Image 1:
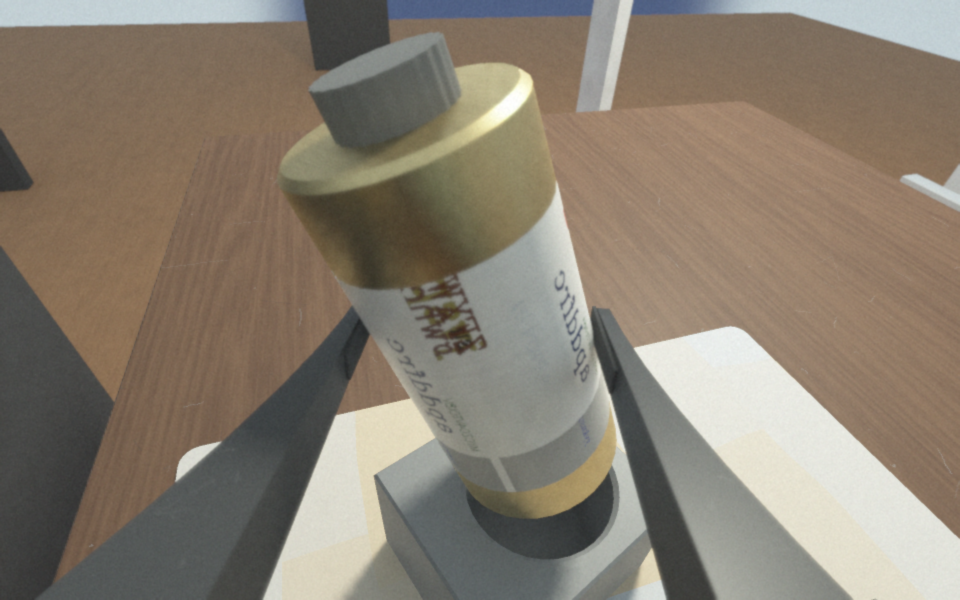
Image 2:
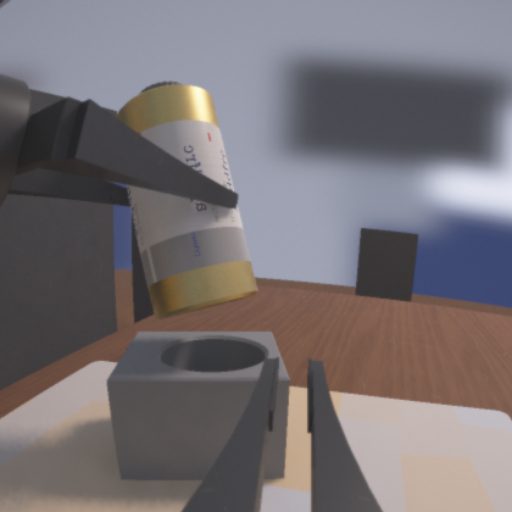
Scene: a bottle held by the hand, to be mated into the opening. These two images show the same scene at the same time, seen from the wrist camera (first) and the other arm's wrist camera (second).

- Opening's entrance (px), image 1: x=539, y=479
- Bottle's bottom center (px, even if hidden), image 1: x=535, y=443
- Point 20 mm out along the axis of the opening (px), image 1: x=545, y=453
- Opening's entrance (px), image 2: x=213, y=351
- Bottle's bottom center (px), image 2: x=207, y=307
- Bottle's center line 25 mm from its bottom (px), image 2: x=197, y=266
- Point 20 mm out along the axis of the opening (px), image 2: x=212, y=319
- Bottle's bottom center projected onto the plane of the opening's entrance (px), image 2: x=207, y=349
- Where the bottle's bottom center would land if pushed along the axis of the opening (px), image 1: x=528, y=478
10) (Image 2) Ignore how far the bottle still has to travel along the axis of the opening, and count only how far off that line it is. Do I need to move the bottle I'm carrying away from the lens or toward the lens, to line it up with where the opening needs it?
I need to move it toward the lens.
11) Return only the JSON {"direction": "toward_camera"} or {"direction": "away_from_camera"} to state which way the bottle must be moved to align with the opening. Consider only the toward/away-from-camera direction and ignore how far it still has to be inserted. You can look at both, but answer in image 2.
{"direction": "toward_camera"}
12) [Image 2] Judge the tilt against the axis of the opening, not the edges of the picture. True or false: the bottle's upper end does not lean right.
true
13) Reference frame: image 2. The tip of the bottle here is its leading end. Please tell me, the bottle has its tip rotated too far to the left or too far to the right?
Too far to the right.
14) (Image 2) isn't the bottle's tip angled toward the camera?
yes
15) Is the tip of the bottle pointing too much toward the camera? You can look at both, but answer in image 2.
Yes
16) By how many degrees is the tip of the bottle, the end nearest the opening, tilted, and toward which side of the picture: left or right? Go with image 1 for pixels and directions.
20° to the right
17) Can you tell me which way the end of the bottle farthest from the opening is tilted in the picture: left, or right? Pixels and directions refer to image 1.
Left
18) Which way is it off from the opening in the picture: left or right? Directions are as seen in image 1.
Left
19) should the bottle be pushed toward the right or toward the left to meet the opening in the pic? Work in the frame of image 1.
toward the right
